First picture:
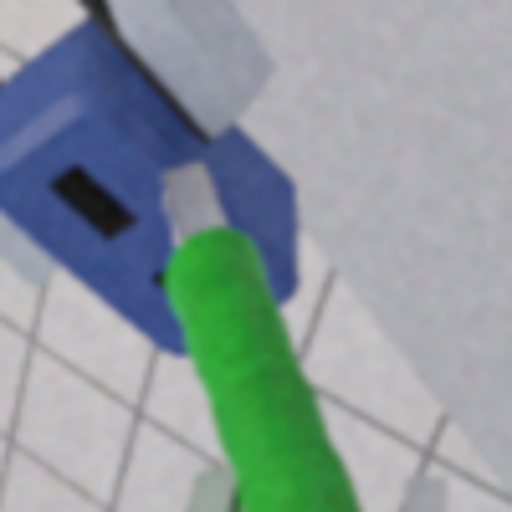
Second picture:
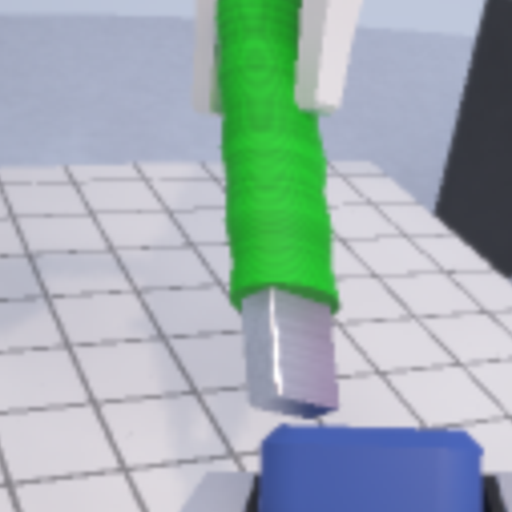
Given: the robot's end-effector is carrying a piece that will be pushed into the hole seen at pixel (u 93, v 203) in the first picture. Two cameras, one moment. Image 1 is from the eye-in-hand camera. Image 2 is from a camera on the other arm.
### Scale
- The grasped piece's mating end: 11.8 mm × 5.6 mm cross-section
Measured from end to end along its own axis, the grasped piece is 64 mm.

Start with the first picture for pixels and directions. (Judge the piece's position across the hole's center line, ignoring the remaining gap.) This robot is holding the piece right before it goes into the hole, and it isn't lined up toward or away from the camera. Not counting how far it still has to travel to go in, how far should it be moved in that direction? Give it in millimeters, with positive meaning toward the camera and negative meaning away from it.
-4 mm

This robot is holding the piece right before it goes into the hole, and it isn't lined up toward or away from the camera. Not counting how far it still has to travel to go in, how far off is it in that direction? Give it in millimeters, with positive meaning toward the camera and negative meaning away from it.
+4 mm

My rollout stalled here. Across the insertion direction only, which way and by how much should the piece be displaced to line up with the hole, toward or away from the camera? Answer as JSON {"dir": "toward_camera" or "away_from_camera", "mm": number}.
{"dir": "away_from_camera", "mm": 4}

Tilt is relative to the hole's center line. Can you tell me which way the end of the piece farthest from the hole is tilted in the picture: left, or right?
Right

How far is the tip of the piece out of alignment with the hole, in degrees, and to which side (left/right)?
16 degrees, left

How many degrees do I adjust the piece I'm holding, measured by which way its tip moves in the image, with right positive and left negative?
16°

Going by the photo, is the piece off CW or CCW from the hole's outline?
It's off 34° CW.

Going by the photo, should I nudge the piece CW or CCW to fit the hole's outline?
Nudge it 34° CCW.

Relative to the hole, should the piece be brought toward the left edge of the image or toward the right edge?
It should be brought toward the left edge.

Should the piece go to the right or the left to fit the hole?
It should go to the left.

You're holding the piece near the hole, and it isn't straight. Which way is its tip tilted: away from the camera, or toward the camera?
toward

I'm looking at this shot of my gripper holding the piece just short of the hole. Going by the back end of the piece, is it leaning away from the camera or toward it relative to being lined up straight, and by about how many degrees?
Away from the camera, 2°

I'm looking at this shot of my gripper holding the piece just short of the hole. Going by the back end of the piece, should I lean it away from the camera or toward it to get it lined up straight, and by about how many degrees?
Toward the camera, 2°
